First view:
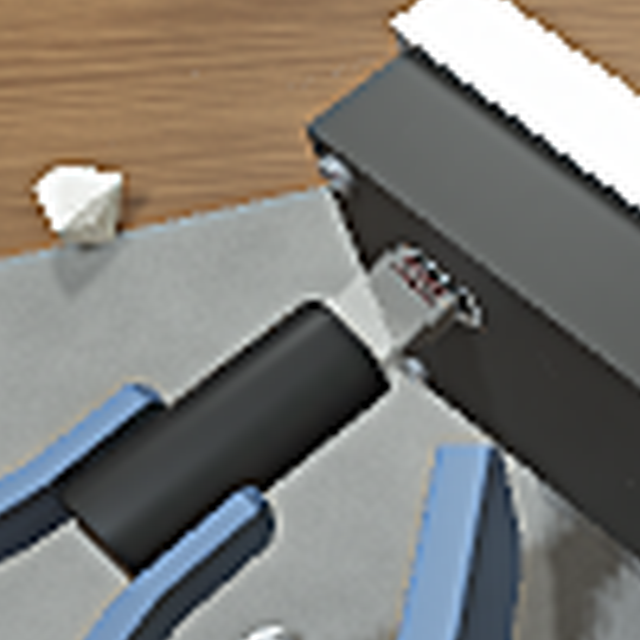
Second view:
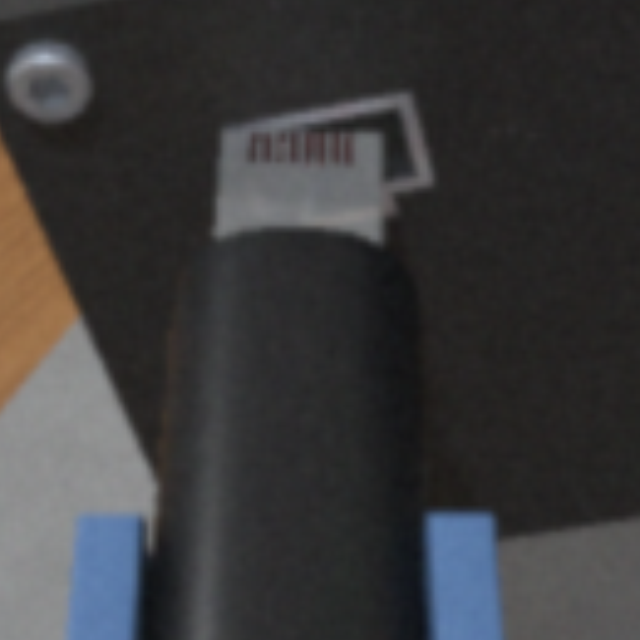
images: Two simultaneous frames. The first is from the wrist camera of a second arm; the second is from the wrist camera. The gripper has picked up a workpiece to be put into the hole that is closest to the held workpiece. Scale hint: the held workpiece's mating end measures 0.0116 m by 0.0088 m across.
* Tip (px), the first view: [431, 280]
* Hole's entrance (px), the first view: [444, 287]
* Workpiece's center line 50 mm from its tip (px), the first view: [141, 508]
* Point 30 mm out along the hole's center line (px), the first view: [280, 425]
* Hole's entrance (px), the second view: [330, 156]
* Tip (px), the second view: [301, 164]
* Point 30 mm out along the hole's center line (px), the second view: [336, 456]
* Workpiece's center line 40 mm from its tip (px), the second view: [288, 574]
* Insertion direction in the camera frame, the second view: [-0.02, -0.74, 0.67]
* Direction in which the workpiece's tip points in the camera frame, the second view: [0.01, -0.72, 0.69]
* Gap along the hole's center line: 0.4 mm
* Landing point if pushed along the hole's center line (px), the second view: [301, 161]
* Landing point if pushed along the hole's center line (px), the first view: [433, 279]
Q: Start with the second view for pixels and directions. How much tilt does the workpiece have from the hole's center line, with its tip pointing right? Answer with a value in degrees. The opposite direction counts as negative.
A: 1
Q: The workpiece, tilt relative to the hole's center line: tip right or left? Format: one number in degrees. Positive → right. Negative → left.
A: 1
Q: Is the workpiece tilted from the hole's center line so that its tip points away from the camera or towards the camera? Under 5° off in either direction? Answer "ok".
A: ok
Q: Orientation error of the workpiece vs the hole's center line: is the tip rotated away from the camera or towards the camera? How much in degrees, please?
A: Away, 2°
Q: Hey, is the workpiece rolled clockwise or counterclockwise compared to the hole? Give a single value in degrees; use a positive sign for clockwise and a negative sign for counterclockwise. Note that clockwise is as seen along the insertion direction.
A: 14
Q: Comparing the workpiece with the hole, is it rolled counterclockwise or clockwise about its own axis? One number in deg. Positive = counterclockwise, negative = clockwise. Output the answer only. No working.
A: -14
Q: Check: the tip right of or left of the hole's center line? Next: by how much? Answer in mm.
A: Left, 2.1 mm
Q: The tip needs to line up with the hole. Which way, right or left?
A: Right
